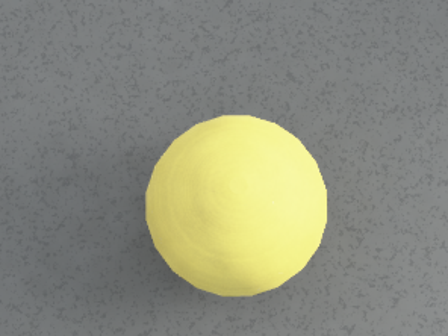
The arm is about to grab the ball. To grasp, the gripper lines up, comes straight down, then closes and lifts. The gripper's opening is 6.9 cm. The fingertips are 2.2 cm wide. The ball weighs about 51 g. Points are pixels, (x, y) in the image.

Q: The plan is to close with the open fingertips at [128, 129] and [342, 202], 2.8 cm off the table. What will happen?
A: It's held firmly, and lifts cleanly.
